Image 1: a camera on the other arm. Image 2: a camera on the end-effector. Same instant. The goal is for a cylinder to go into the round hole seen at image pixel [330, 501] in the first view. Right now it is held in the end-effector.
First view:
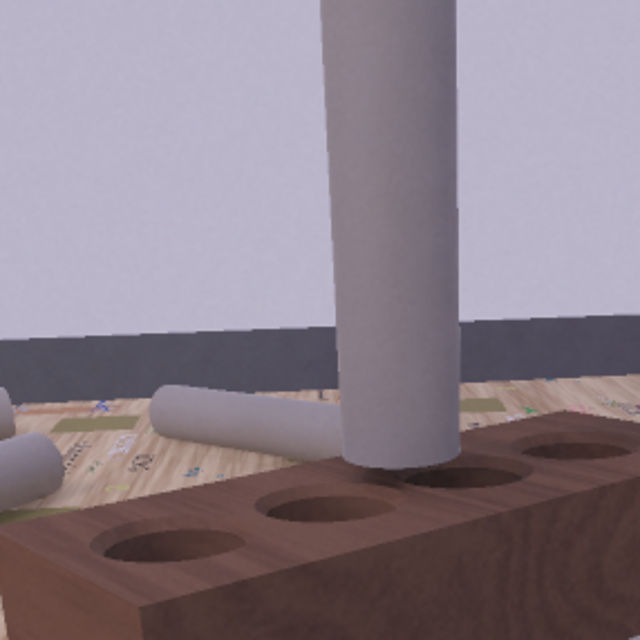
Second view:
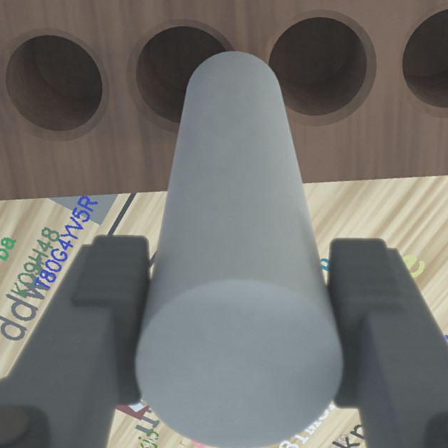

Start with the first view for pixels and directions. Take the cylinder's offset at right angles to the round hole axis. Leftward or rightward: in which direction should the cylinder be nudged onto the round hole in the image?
Leftward

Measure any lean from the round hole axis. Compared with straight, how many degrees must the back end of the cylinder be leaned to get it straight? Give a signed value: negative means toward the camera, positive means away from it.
+2°

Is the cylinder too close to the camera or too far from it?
Too far

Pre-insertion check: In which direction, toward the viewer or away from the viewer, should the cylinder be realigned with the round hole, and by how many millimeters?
Toward the viewer, 15.1 mm

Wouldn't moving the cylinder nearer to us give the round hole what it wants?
Yes
